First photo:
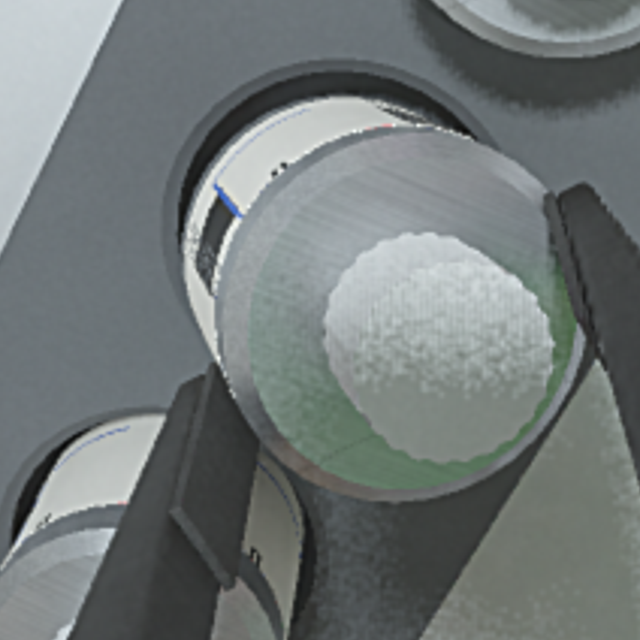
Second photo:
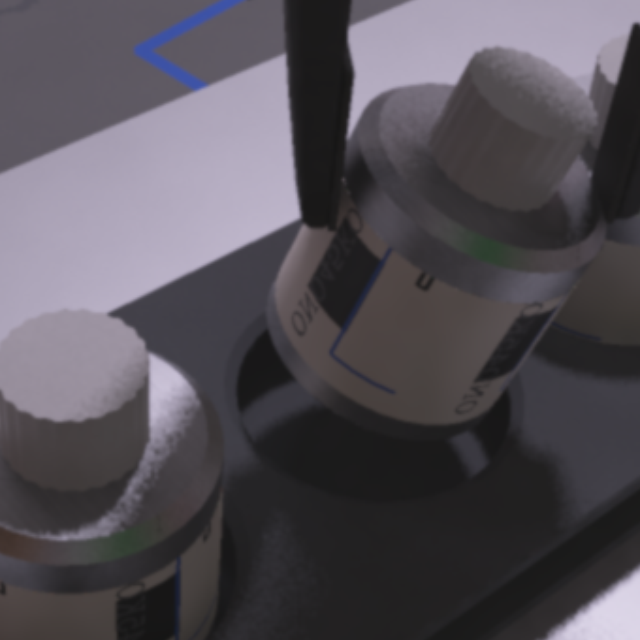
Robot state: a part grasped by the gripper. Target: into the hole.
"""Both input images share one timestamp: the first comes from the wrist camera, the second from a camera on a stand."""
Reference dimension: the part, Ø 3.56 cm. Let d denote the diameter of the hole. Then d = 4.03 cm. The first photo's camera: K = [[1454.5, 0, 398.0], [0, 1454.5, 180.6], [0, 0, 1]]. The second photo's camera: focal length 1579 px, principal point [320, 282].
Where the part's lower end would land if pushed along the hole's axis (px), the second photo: [373, 380]
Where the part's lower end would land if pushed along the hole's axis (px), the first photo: [336, 228]
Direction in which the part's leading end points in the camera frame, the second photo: [-0.37, 0.69, 0.62]
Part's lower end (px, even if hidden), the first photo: [332, 245]
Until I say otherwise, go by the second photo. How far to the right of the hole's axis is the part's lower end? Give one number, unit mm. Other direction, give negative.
-0.3
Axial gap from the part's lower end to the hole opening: 6.0 mm
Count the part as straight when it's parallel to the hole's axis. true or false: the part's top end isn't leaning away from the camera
false
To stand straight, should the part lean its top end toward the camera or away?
toward
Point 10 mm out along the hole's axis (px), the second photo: [381, 338]
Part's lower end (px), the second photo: [377, 352]
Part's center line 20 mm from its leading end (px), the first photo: [373, 284]
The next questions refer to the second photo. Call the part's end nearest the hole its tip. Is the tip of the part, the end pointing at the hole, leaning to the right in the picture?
No
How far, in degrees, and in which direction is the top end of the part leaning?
18° to the right
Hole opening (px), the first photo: [341, 236]
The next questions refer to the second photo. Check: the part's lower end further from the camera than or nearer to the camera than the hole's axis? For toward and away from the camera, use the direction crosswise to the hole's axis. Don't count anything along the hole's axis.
Further
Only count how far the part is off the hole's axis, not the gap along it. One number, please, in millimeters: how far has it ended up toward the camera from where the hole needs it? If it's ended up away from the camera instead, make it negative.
-1.2 mm
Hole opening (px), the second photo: [374, 386]
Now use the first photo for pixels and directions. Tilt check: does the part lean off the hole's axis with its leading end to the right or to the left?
Left
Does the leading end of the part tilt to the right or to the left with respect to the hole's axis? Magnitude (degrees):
14° left
